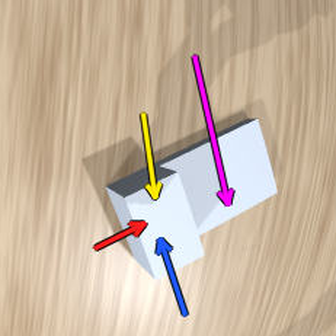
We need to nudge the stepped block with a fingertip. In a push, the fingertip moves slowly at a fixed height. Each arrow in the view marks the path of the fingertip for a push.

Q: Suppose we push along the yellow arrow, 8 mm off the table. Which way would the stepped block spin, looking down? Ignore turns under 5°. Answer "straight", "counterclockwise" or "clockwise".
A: counterclockwise
